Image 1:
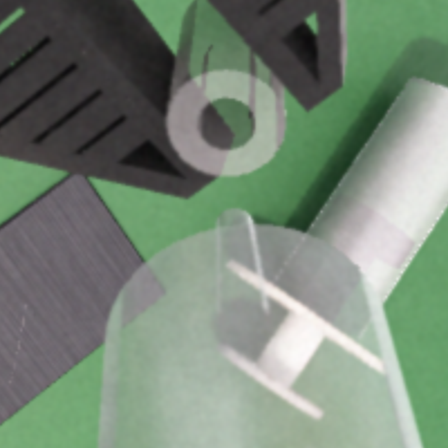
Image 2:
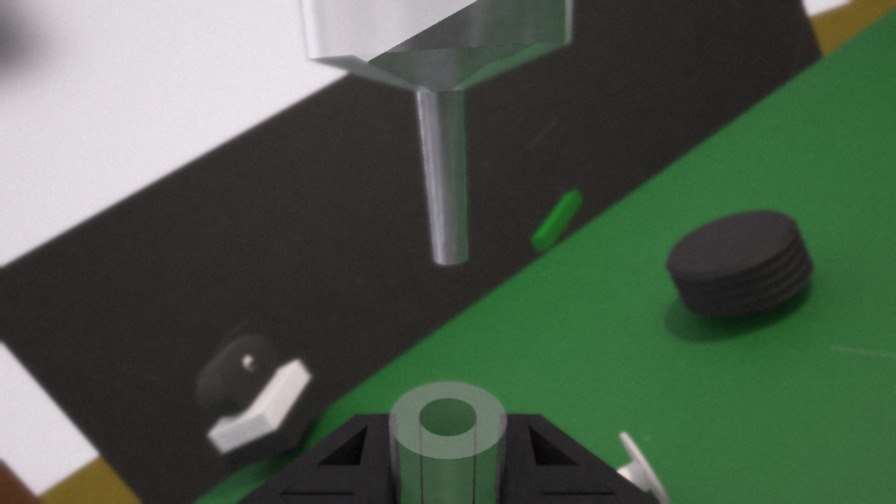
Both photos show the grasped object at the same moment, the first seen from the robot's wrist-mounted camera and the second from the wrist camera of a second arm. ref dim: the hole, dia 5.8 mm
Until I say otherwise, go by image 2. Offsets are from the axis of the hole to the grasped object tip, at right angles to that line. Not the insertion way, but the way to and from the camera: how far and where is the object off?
2.0 mm too far from the camera

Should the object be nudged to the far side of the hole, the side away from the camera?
No

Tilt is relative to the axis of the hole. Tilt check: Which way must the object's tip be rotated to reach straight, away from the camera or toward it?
The tip must be rotated 2° away from the camera.

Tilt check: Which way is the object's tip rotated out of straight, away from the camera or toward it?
The tip is rotated 2° toward the camera.

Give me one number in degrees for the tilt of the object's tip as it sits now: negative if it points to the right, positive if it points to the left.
-3°

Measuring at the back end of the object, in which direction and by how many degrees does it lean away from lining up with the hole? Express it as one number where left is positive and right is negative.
+3°
